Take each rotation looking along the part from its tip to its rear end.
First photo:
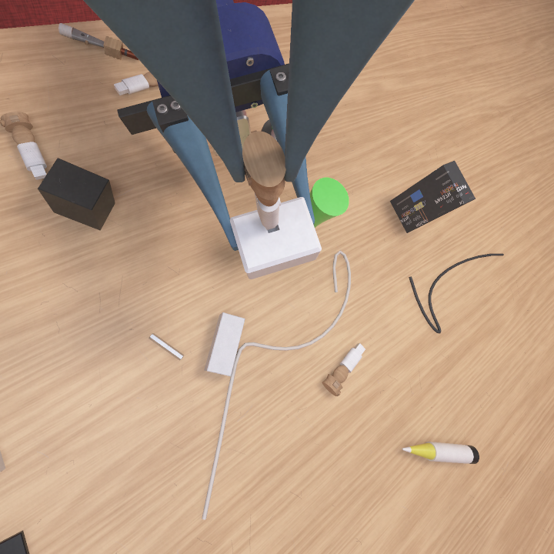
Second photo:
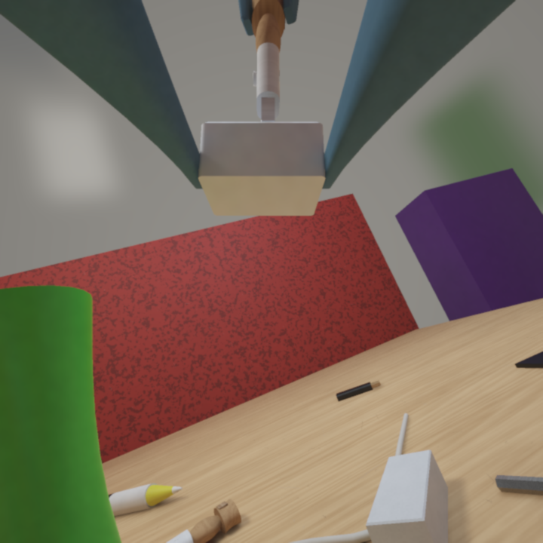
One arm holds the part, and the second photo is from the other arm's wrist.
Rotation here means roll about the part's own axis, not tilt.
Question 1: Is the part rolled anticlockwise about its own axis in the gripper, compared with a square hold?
No
